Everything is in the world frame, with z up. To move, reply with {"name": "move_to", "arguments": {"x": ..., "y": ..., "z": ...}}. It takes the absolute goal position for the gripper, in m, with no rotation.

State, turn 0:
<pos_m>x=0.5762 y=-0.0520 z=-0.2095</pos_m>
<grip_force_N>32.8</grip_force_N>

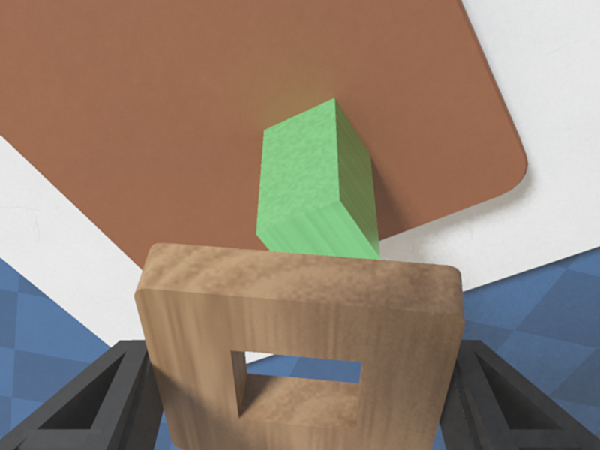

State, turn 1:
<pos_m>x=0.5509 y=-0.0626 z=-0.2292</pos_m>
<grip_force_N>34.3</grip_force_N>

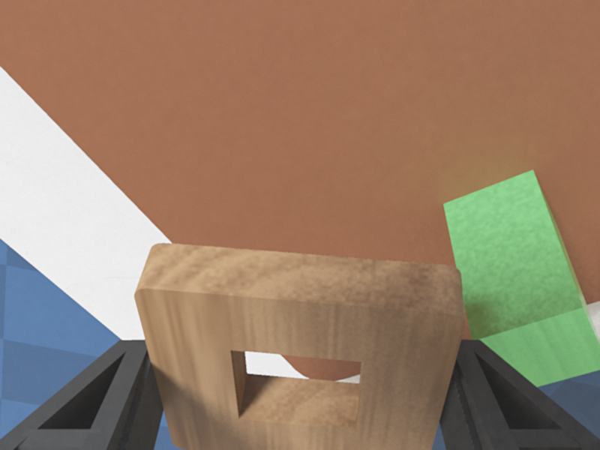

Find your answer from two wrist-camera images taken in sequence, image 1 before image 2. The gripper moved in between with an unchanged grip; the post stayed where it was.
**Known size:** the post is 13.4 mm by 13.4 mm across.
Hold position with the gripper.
{"name": "move_to", "arguments": {"x": 0.5509, "y": -0.0626, "z": -0.2292}}
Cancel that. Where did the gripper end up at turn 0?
x=0.5762 y=-0.0520 z=-0.2095
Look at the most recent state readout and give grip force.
34.3 N
